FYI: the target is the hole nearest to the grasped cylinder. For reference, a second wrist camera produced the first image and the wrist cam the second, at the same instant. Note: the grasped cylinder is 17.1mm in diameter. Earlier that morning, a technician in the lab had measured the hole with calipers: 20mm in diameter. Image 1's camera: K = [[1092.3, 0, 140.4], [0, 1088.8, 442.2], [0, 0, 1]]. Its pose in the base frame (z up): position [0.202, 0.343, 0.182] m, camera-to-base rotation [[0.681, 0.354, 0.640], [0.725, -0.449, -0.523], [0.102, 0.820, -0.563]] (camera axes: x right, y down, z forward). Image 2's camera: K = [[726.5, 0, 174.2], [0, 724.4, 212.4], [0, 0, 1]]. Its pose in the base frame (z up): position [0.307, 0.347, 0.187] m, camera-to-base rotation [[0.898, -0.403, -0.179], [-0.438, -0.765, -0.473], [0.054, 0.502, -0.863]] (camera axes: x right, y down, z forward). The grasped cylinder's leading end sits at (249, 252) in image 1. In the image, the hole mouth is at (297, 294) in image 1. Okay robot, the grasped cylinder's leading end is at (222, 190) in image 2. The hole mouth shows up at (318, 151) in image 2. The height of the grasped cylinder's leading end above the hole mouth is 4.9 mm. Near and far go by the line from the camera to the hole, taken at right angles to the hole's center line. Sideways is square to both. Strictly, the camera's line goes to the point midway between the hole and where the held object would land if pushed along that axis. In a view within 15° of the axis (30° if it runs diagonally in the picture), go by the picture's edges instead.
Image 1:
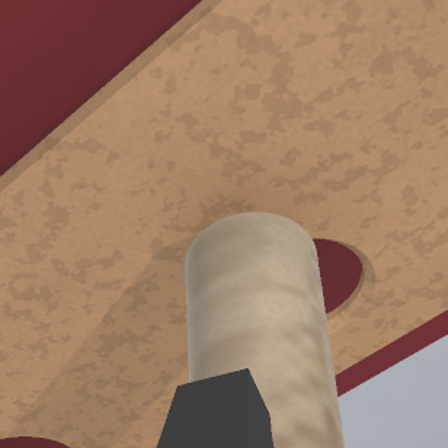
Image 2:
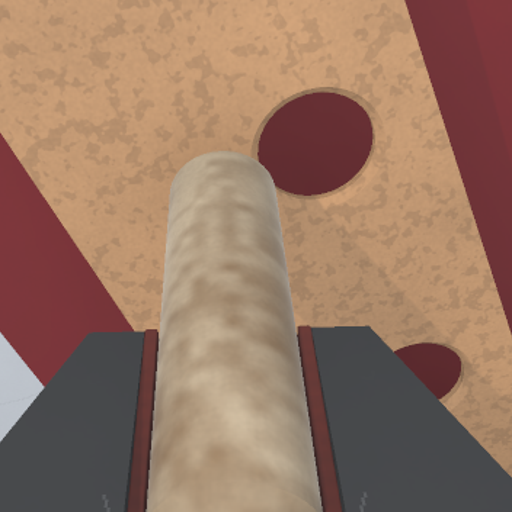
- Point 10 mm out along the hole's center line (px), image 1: (310, 347)
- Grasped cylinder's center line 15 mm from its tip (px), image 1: (257, 335)
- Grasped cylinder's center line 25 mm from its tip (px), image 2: (225, 290)
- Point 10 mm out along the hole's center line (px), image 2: (332, 178)
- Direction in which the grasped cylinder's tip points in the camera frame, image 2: [0.03, -0.57, 0.82]
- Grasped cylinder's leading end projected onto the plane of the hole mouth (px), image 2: (219, 176)
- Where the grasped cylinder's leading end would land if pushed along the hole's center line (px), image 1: (244, 226)

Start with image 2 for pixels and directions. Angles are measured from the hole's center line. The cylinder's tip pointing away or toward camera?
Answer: toward

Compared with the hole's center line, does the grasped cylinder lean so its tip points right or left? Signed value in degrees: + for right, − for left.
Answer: 6

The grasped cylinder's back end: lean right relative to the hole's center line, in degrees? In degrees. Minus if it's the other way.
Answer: -6

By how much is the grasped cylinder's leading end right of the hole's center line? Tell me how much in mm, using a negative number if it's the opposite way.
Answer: -17.0
